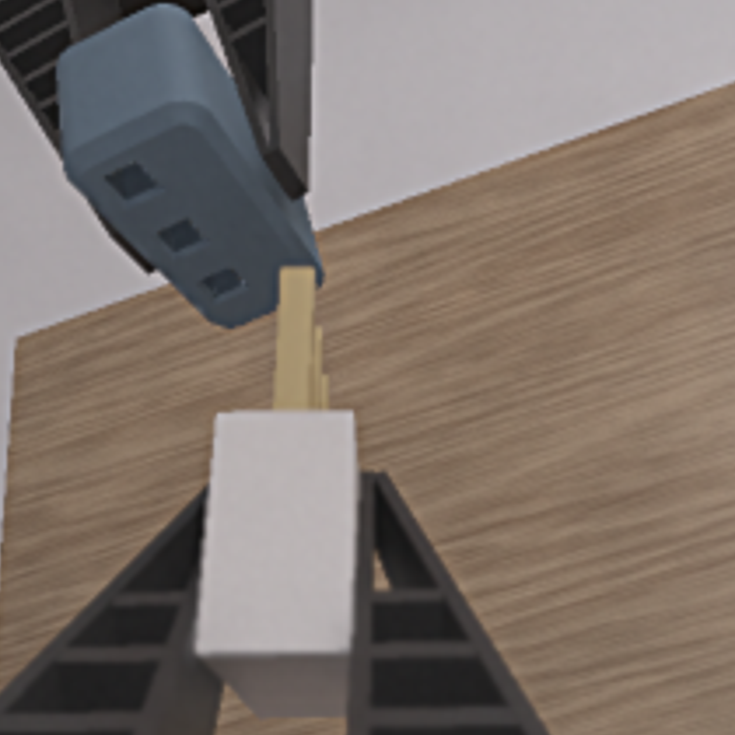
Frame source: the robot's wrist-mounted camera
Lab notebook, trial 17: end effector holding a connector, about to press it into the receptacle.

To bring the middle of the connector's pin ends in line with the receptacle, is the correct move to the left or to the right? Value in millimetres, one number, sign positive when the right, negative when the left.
-14.0

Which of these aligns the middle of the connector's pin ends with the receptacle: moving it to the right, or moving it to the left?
left

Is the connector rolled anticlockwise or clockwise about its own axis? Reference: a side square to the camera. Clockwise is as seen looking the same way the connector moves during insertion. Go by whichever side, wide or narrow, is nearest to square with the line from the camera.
anticlockwise

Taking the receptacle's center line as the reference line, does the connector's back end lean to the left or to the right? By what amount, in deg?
left, 13 degrees

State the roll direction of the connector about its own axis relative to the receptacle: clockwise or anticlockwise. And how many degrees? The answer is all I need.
clockwise, 19 degrees

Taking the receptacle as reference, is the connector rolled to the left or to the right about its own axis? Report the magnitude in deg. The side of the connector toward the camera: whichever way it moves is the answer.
right, 19 degrees

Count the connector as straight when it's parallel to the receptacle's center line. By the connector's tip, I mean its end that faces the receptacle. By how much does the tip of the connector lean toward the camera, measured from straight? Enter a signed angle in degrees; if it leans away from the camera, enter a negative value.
4°

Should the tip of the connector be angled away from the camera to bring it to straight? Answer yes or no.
yes

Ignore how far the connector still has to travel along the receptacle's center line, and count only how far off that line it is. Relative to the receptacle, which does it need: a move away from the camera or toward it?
away

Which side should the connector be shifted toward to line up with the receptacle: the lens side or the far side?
the far side
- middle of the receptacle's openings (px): (181, 240)
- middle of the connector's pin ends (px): (308, 334)
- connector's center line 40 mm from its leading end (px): (296, 661)
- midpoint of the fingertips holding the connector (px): (304, 510)
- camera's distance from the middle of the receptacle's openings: 12.9 cm
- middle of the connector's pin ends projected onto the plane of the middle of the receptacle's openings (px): (274, 195)
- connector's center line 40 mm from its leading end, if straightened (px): (381, 644)
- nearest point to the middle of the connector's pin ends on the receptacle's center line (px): (203, 380)
